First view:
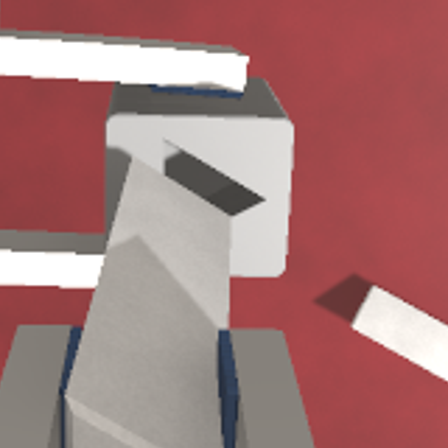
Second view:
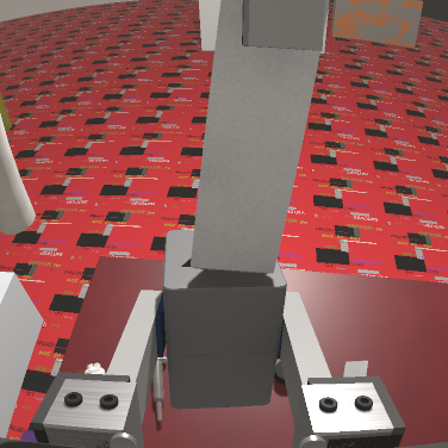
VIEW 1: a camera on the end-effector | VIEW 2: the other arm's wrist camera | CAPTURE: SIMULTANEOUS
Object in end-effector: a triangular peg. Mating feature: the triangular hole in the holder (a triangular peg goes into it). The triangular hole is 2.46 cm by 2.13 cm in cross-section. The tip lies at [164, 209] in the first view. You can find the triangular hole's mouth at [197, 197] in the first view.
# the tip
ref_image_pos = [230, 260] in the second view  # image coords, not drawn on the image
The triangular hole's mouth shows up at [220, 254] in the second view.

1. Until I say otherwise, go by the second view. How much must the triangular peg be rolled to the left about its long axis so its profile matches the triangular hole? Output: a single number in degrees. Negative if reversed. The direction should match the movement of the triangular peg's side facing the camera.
-1
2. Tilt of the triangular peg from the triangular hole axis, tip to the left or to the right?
Left
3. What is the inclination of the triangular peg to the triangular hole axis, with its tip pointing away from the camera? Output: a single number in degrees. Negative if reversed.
4
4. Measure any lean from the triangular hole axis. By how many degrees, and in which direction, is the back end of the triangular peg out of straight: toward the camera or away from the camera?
4°, toward the camera
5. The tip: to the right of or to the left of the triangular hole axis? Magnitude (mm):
3 mm right
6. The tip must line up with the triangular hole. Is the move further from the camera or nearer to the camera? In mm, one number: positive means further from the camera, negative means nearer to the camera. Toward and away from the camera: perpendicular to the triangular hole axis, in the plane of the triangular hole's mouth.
6
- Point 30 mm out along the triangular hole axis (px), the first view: [204, 247]
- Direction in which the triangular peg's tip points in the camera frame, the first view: [0.13, -0.48, 0.87]
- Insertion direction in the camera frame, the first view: [0.06, -0.40, 0.92]
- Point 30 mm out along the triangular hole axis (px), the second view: [223, 159]
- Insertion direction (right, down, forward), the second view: [-0.02, 0.84, 0.54]
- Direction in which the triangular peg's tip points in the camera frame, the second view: [-0.11, 0.80, 0.59]
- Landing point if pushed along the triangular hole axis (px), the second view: [229, 265]
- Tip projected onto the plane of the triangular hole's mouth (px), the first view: [164, 207]
